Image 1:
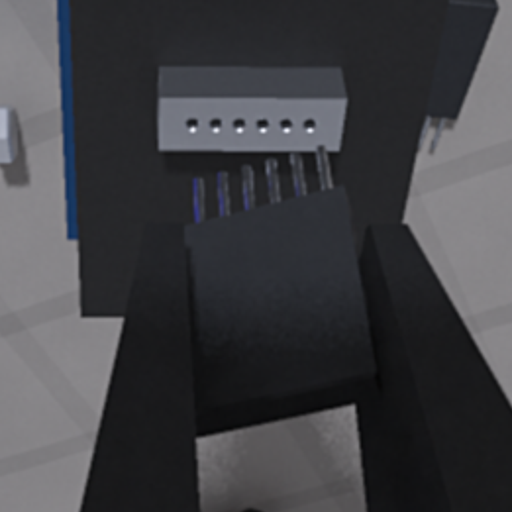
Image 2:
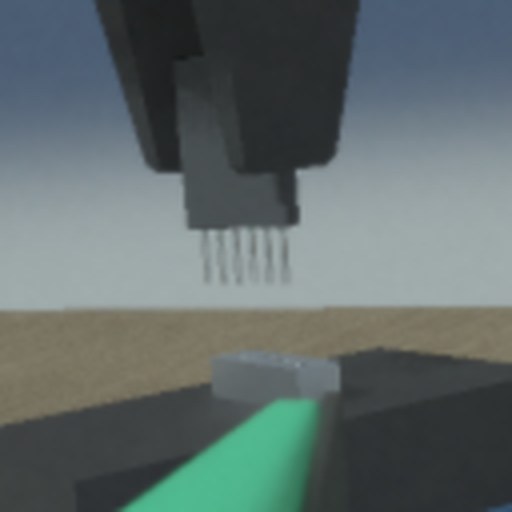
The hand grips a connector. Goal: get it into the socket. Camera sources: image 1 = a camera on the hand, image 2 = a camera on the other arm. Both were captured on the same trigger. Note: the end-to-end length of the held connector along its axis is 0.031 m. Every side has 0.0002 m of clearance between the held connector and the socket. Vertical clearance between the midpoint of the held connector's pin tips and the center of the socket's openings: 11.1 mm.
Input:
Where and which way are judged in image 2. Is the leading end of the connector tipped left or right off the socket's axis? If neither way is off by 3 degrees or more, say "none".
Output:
none
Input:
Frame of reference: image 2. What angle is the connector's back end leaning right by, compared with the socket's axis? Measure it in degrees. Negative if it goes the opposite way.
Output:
0
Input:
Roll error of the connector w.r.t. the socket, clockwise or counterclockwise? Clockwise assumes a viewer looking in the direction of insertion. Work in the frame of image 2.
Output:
counterclockwise
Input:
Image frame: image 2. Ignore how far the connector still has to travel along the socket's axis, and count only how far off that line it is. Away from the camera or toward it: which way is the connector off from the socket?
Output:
toward
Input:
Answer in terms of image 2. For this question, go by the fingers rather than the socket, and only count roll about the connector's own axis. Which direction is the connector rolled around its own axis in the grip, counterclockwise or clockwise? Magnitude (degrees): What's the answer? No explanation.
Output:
20 degrees counterclockwise
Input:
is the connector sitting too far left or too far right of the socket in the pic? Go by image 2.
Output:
too far left
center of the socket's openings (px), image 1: (251, 125)
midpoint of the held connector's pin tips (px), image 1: (258, 165)
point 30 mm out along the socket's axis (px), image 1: (272, 330)
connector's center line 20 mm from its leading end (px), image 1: (273, 311)
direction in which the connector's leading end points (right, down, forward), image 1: [0.00, -0.70, 0.71]
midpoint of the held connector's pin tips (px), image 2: (247, 283)
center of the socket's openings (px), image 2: (273, 359)
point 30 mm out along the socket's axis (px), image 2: (257, 142)
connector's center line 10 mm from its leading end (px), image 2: (241, 210)
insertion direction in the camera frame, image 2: [0.07, 0.99, 0.13]
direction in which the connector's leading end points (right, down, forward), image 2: [0.07, 0.99, 0.13]
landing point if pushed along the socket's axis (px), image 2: (253, 363)
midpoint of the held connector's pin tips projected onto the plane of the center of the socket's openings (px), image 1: (251, 97)
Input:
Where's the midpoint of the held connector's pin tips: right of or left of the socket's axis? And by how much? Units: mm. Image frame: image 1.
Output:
0.3 mm right
